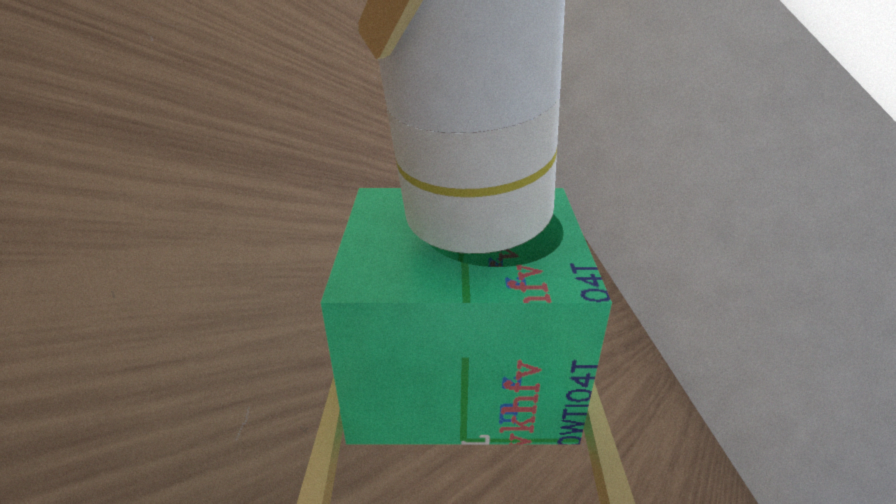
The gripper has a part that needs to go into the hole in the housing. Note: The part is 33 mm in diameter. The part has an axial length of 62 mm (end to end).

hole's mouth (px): (492, 226)
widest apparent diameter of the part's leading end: 148 px
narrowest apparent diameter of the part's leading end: 85 px
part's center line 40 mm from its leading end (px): (467, 19)
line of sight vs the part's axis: 54.7°
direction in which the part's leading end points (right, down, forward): [0.09, 0.77, 0.63]
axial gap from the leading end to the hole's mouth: 8.0 mm
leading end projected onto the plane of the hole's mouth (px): (477, 236)

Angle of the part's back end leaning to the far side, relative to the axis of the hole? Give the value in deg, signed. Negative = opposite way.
-6.9

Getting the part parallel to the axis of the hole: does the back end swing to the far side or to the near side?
far side

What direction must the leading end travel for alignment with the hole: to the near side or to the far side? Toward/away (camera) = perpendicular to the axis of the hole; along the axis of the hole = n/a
far side

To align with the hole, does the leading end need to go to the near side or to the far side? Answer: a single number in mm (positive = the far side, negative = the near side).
5.1

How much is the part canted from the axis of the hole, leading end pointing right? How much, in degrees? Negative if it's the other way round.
4.4

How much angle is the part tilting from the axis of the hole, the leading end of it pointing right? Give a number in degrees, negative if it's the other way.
4.4
